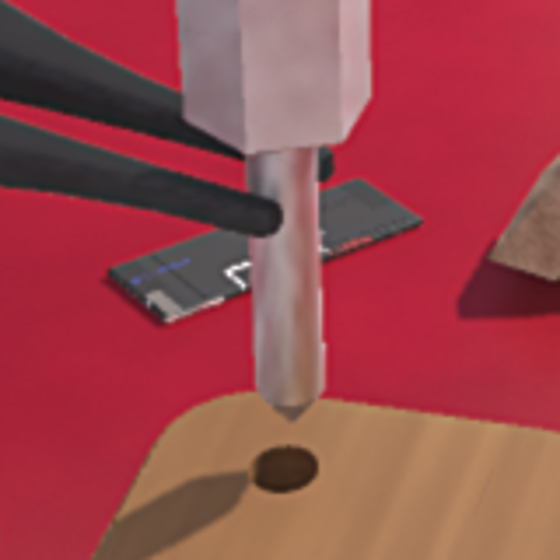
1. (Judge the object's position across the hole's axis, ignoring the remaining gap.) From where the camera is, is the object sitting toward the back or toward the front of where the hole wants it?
back
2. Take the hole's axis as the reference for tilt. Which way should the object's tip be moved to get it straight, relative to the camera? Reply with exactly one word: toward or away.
away
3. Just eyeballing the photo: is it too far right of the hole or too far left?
It's too far right.
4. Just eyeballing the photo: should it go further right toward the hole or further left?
It should go further left.
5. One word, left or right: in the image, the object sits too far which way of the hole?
right
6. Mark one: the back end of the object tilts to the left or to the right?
right
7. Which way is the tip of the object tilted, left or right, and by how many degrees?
Left, 4 degrees
